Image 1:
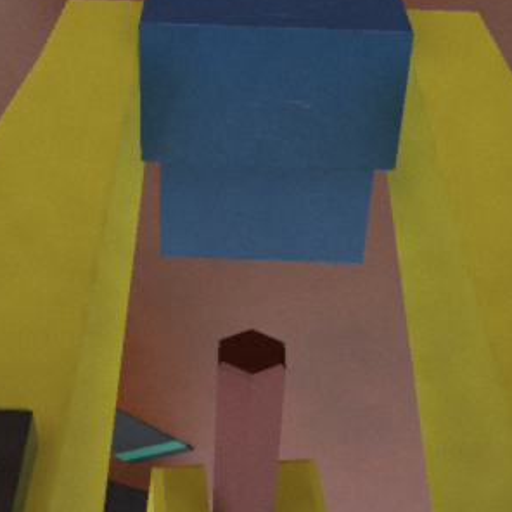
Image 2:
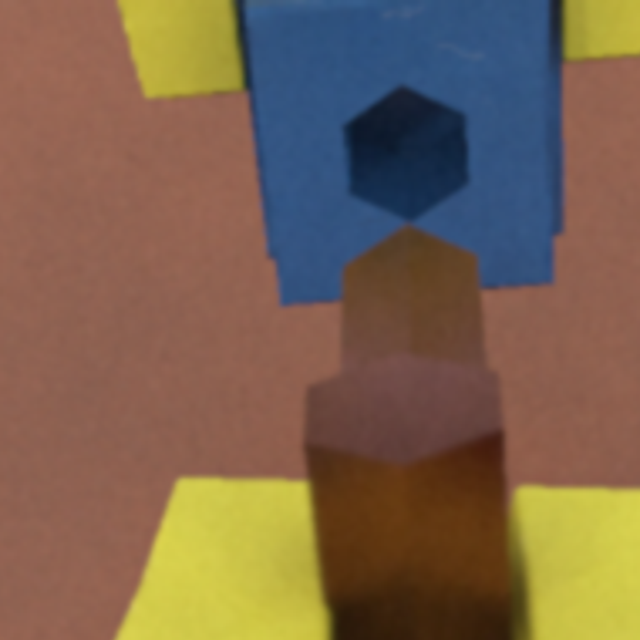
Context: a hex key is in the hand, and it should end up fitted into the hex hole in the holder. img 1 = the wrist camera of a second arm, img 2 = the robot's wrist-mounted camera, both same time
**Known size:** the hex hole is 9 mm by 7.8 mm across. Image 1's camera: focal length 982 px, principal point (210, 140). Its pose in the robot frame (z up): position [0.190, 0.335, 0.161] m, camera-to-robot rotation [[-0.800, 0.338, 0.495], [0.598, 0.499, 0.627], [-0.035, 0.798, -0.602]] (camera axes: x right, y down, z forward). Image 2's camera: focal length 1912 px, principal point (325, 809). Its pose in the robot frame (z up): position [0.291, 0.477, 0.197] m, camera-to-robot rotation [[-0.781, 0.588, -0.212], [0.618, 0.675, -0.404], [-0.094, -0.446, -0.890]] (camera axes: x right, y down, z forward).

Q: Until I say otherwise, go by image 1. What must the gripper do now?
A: It's lined up and straight, so push it straight in.
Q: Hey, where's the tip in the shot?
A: (251, 351)
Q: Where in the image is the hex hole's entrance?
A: (259, 202)
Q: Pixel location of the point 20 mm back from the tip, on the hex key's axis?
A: (244, 476)
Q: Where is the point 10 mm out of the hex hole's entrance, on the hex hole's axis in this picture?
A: (255, 281)
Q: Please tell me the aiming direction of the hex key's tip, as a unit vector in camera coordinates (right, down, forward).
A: [0.02, -0.86, -0.50]
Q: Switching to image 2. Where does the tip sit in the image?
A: (412, 292)
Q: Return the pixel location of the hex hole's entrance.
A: (406, 155)
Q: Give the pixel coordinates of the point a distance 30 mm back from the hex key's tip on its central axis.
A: (421, 595)
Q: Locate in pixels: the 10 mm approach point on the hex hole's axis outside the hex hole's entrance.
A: (408, 220)
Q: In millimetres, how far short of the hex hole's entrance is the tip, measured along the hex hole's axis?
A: 19.7 mm
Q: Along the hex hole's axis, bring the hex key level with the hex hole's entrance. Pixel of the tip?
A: (408, 154)
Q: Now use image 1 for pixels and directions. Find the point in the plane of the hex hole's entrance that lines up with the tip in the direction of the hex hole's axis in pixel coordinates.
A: (260, 202)
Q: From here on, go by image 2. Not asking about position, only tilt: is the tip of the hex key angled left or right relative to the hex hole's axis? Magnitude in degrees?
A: 0.0°
